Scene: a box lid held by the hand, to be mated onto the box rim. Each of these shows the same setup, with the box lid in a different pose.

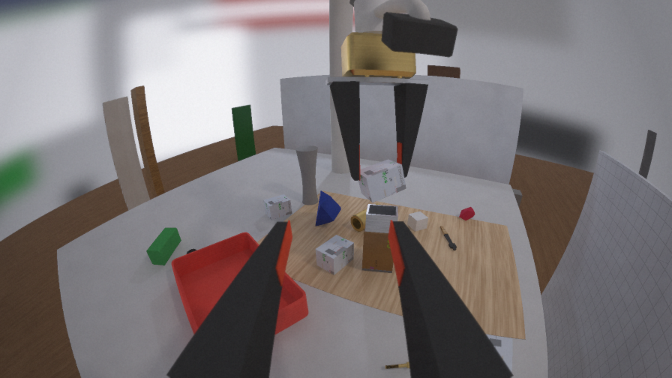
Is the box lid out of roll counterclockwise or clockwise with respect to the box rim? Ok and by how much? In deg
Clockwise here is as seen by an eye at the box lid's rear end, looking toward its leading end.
counterclockwise, 29°
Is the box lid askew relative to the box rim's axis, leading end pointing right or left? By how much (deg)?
right, 15°
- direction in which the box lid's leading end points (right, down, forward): [0.27, 0.89, 0.36]

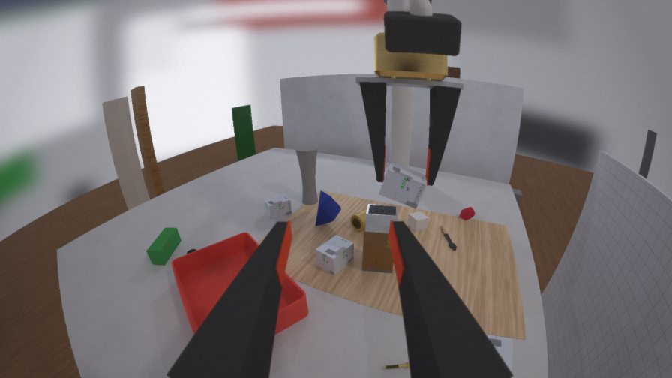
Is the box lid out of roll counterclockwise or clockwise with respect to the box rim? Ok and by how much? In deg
clockwise, 7°
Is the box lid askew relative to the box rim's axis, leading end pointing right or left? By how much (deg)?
left, 16°
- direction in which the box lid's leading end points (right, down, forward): [-0.25, 0.86, 0.45]

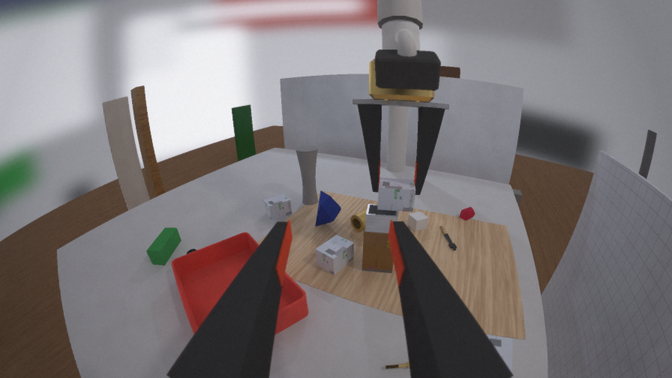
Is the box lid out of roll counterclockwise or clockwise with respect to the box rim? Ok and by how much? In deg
0°
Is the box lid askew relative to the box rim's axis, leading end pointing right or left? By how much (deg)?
0°
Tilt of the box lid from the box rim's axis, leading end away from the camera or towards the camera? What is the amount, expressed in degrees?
0°
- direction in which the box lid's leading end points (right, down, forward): [0.02, 0.91, 0.41]

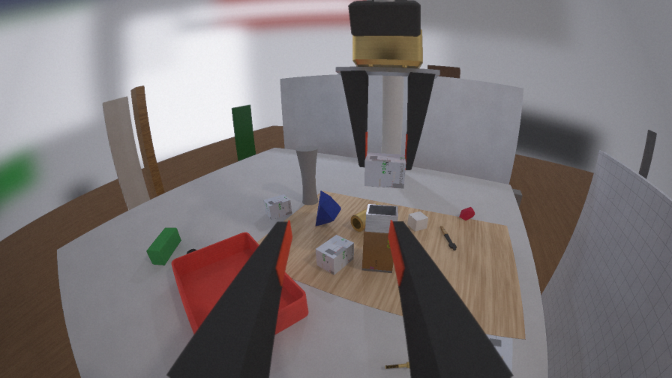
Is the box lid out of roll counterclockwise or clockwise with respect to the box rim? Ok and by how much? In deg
0°
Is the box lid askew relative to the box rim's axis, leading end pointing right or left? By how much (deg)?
0°
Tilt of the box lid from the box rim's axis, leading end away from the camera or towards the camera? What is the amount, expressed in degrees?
0°
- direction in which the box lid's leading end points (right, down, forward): [0.02, 0.91, 0.41]

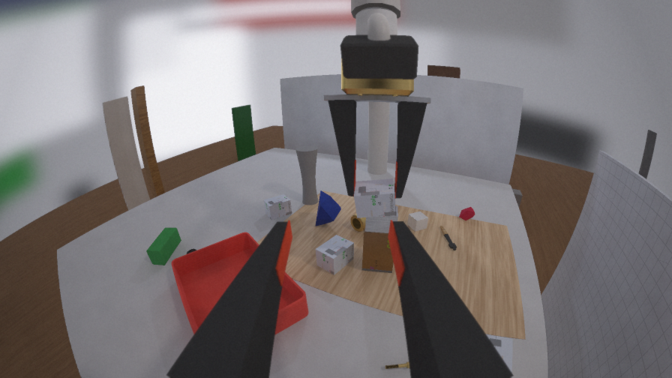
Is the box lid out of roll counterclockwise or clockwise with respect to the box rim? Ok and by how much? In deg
counterclockwise, 4°
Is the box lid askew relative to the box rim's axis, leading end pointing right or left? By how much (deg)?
right, 7°
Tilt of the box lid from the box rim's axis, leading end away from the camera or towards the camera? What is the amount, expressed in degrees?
away, 8°
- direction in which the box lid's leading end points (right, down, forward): [0.17, 0.85, 0.50]

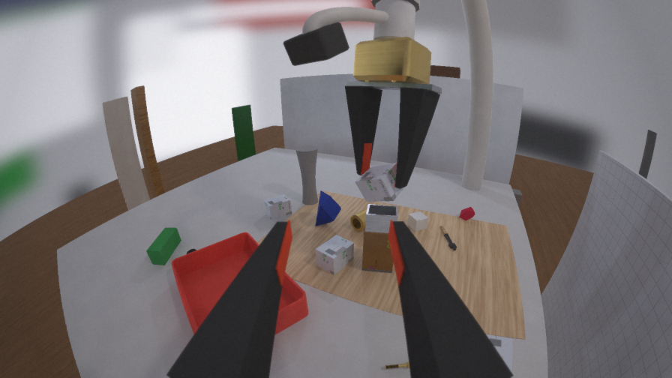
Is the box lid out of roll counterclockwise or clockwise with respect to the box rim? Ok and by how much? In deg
clockwise, 35°
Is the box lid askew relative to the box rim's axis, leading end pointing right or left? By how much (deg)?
right, 29°
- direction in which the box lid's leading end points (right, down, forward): [0.50, 0.81, 0.31]

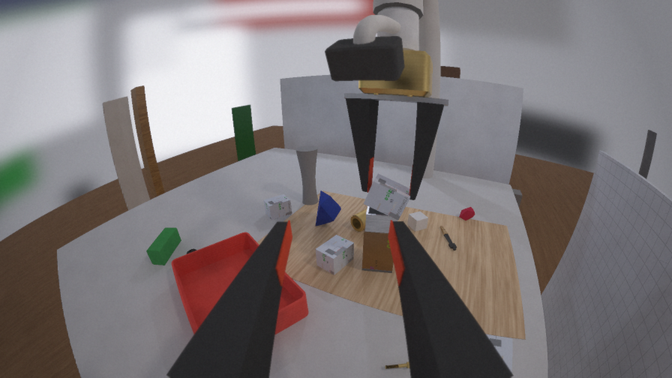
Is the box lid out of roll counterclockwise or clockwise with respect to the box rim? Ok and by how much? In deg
clockwise, 7°
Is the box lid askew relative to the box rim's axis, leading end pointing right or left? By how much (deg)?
left, 20°
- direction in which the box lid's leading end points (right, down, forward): [-0.32, 0.85, 0.42]

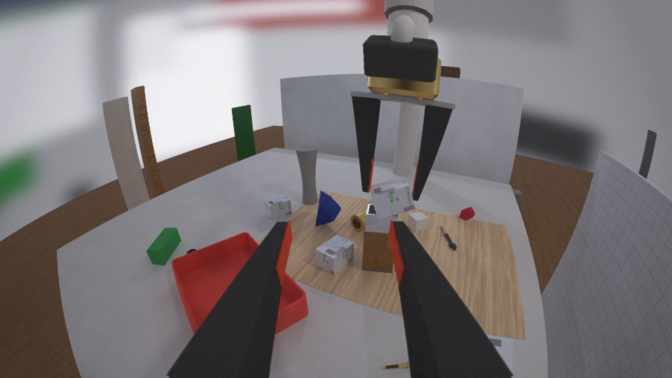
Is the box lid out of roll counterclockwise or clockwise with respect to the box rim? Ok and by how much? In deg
counterclockwise, 9°
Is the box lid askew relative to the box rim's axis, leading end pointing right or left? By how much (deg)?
right, 18°
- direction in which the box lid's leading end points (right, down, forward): [0.32, 0.89, 0.33]
